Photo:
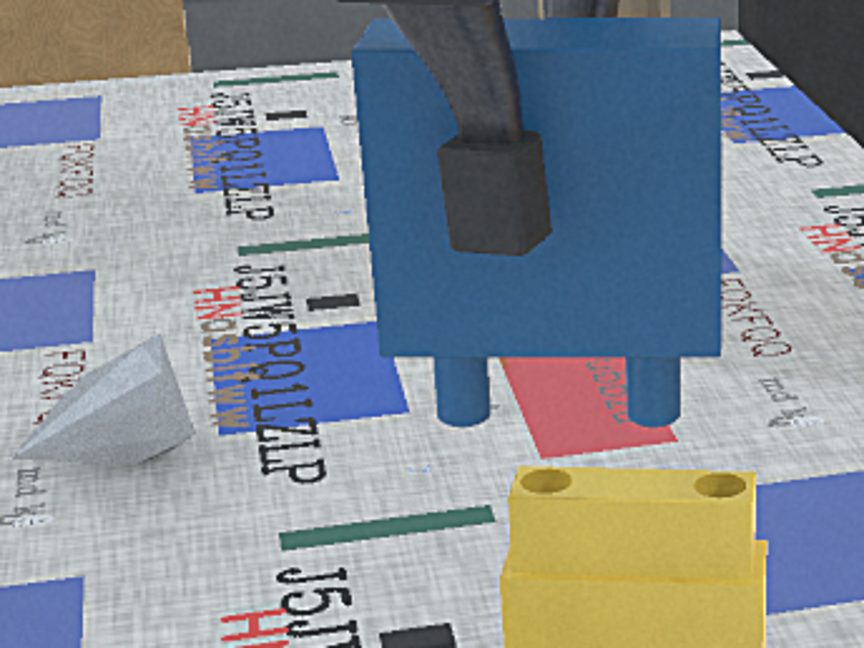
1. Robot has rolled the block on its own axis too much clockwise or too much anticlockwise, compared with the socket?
anticlockwise
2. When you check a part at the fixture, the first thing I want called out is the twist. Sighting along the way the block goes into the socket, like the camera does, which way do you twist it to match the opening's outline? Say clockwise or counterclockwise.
clockwise
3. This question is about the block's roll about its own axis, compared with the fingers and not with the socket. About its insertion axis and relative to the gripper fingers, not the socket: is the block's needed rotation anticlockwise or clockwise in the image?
clockwise
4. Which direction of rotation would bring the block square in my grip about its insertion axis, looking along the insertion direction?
Clockwise
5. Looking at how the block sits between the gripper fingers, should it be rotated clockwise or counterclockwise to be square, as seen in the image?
Clockwise
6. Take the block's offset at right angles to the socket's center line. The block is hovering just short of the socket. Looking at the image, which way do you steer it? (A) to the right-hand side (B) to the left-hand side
A
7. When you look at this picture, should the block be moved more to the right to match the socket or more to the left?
right
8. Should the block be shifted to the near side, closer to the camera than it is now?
No
